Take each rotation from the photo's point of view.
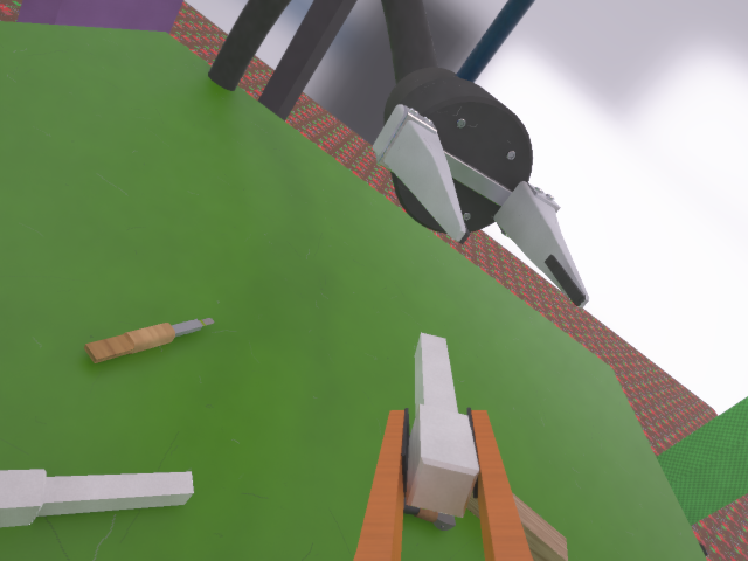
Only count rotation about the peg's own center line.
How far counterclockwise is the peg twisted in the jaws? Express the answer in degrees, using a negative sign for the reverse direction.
-17
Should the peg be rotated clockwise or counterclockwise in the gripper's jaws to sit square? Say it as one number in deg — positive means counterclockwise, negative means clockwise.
+17
